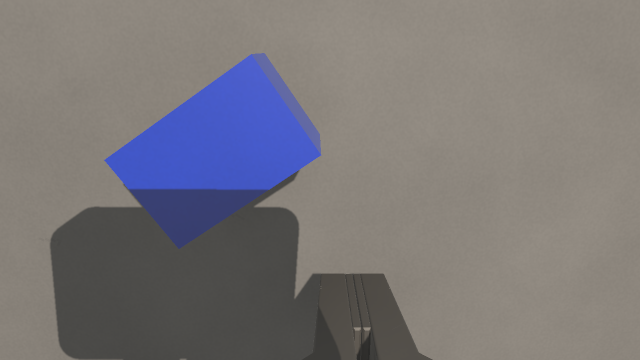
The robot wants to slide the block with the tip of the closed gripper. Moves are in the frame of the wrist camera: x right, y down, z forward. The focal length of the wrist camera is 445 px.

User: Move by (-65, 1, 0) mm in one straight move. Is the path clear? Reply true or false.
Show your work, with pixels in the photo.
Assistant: Path of the gripper's tip: (351, 314) to (94, 320)
Height above the table: 8 mm to 8 mm
Nothing is in the way.
Answer: true
